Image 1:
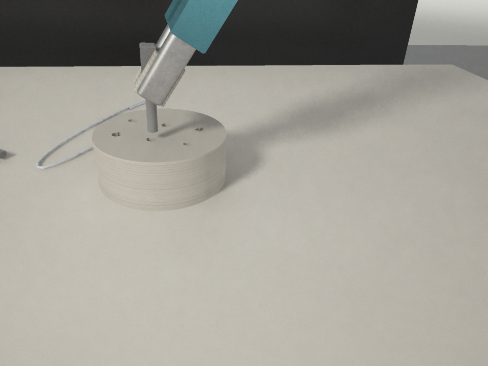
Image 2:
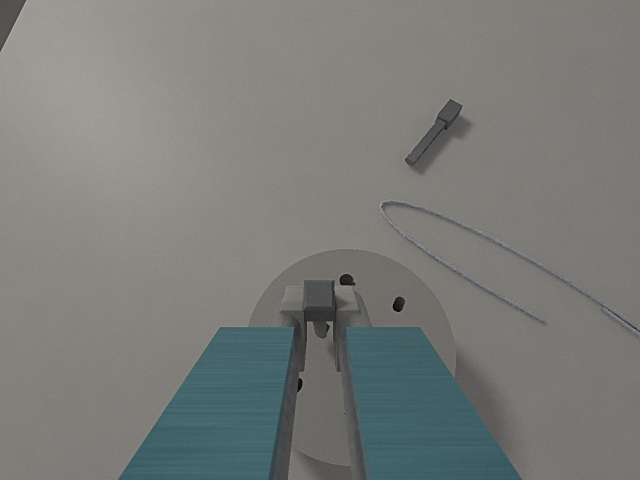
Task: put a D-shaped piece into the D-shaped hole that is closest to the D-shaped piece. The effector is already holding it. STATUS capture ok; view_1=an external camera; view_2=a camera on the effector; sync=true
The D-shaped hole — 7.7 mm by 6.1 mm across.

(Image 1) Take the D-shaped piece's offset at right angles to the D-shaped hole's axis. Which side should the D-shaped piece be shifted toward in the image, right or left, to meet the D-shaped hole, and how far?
Left, 1.3 mm
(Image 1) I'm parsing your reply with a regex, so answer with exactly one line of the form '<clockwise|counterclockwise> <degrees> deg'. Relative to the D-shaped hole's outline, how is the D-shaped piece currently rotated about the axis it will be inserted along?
counterclockwise 25 deg
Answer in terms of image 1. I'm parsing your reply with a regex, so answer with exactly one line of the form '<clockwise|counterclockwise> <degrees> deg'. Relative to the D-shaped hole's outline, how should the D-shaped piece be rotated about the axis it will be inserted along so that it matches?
clockwise 25 deg
